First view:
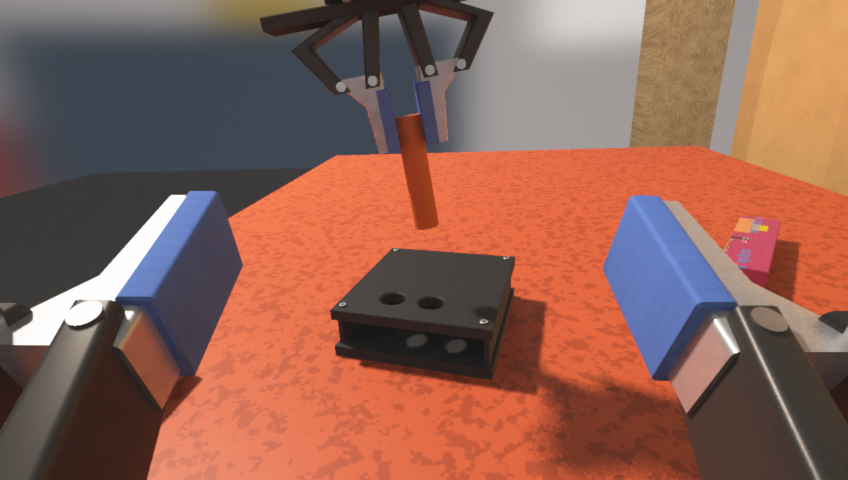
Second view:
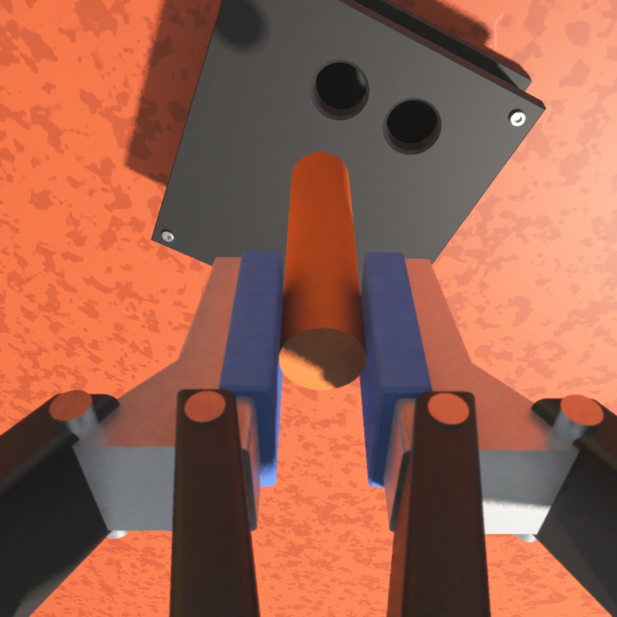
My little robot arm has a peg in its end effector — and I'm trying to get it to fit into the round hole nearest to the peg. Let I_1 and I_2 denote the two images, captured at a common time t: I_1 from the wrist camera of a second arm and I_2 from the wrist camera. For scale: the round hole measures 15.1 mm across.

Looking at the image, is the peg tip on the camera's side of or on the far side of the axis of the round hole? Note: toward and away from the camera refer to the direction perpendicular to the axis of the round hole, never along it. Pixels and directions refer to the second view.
far side

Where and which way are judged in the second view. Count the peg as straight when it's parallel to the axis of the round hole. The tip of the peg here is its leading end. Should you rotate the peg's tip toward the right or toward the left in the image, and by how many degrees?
Toward the right, 7°

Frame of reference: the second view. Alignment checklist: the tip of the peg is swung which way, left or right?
left
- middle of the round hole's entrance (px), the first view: (431, 302)
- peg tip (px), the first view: (427, 225)
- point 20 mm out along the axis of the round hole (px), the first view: (429, 270)
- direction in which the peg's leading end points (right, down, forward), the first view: [0.18, 0.92, 0.34]
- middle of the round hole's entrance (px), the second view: (339, 91)
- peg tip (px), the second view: (320, 179)
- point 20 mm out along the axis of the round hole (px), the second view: (332, 116)
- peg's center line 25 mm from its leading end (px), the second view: (320, 237)
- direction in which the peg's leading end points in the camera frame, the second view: [0.00, -0.64, 0.77]
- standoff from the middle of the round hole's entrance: 45 mm
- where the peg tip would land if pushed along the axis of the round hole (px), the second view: (338, 110)
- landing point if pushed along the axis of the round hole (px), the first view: (430, 298)
